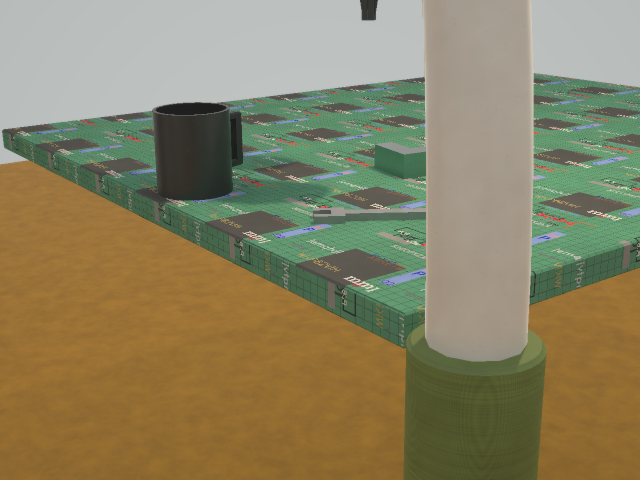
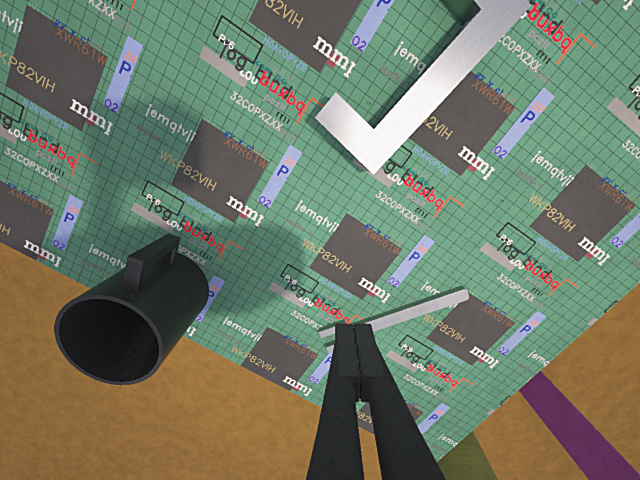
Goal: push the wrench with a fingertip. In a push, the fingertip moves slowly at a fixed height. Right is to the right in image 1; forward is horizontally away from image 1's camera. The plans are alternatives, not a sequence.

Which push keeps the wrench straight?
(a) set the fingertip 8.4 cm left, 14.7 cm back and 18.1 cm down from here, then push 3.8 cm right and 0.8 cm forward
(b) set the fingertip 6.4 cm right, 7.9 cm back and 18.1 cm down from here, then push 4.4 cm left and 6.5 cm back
(a)

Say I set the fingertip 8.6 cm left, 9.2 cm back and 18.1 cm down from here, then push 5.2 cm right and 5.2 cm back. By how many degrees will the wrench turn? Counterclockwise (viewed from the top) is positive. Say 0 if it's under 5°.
18

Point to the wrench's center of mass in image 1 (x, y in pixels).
[387, 214]

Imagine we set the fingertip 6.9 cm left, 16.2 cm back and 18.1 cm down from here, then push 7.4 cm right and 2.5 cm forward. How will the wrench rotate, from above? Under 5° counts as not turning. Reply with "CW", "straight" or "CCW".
straight

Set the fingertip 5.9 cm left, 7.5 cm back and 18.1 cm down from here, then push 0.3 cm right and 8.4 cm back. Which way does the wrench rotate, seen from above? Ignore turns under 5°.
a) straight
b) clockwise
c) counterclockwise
c

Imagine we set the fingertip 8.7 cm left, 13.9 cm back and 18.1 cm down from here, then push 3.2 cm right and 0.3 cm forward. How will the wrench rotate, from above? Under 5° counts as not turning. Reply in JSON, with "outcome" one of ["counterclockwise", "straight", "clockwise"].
{"outcome": "straight"}

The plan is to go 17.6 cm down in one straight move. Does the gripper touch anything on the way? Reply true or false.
false

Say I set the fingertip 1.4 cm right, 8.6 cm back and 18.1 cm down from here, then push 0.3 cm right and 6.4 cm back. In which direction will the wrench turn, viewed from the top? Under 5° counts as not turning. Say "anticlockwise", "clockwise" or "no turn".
clockwise

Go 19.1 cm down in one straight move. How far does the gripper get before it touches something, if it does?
About 18.6 cm

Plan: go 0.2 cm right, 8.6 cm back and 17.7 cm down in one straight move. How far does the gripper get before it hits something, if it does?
All the way

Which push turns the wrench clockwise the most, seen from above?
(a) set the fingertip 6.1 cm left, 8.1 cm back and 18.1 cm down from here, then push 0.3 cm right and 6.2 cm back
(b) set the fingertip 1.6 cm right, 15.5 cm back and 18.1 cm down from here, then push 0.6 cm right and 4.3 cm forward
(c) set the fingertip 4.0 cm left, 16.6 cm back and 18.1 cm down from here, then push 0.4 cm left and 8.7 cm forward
(c)

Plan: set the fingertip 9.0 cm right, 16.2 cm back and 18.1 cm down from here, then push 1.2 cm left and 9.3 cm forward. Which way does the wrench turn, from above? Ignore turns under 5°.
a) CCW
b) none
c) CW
a

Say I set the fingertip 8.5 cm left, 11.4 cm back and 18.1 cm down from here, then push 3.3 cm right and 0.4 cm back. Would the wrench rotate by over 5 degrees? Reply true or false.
false
